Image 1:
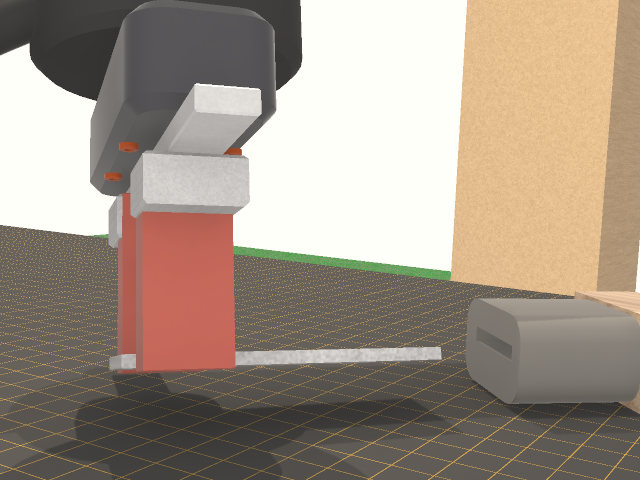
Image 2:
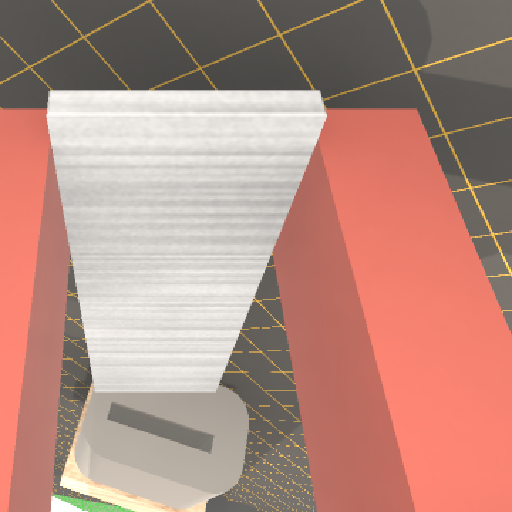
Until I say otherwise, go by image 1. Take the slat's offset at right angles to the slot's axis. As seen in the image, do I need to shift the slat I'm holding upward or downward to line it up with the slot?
upward
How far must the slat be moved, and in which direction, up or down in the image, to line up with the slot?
3.4 mm up
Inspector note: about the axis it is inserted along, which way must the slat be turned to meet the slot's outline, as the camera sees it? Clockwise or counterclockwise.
clockwise
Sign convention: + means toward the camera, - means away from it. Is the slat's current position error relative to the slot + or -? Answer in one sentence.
The error is +.
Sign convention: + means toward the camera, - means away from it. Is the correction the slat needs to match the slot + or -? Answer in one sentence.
The correction is -.
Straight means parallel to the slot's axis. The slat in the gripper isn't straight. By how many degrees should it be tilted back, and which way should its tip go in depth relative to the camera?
8.3°, tip toward the camera
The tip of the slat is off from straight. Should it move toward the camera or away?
toward
